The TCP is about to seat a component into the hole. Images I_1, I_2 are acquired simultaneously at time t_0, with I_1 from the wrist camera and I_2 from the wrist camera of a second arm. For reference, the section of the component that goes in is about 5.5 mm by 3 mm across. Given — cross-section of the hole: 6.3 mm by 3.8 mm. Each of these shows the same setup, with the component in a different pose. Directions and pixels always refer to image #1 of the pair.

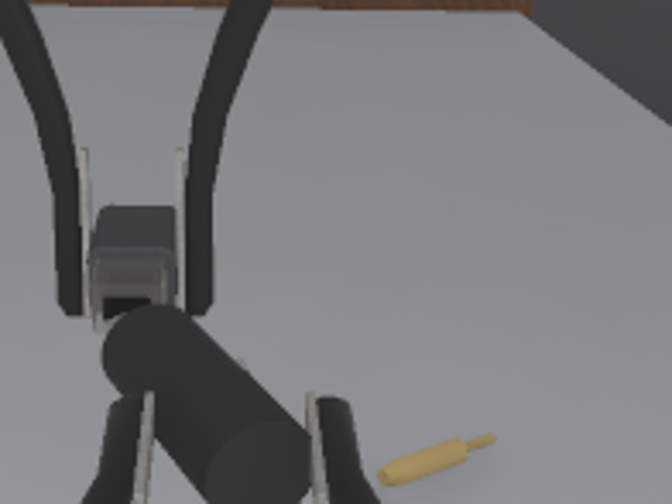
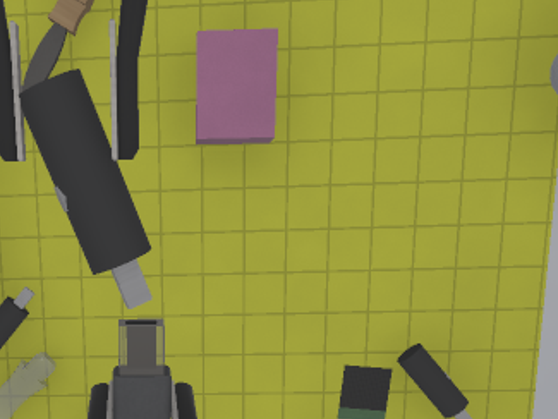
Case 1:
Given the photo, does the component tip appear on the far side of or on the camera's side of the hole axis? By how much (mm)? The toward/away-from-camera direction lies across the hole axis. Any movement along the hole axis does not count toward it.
0 mm

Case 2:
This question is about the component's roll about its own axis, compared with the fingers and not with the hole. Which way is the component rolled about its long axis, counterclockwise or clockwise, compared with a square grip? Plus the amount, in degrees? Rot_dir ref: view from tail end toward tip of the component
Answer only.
14 degrees counterclockwise

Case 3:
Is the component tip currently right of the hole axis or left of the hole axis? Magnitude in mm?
0 mm

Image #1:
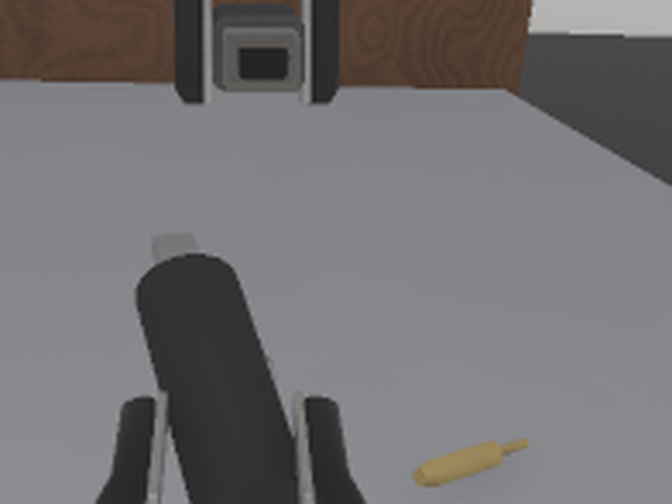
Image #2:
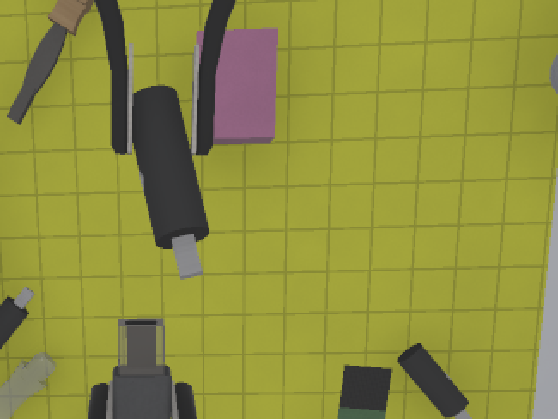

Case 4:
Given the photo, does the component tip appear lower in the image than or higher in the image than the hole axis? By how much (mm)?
22 mm lower

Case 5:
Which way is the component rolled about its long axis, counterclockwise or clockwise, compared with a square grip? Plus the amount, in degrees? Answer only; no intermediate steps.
8 degrees clockwise

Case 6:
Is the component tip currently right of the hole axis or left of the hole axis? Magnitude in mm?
12 mm left

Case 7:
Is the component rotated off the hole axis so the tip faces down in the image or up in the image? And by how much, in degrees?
27 degrees up

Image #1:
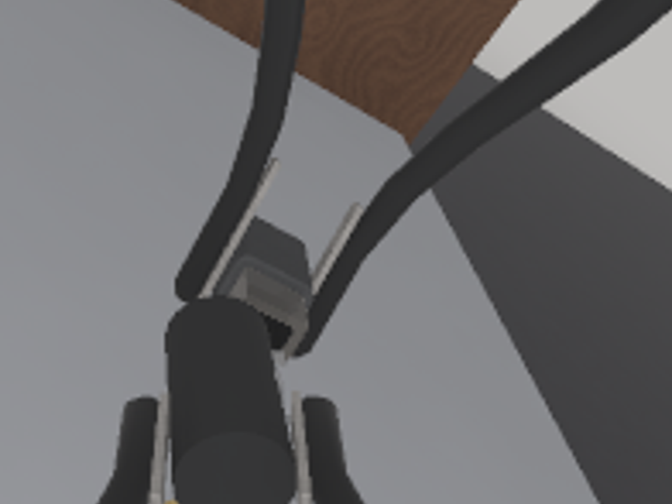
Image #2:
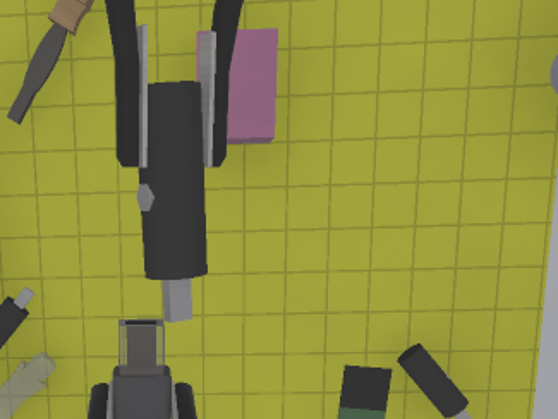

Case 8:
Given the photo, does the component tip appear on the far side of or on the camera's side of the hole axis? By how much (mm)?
4 mm to the camera's side

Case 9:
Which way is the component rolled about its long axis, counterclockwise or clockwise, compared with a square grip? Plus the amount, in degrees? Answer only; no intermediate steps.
0 degrees

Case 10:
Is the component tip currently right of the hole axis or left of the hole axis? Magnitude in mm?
7 mm left

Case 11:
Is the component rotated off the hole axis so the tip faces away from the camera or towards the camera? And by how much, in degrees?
2 degrees towards
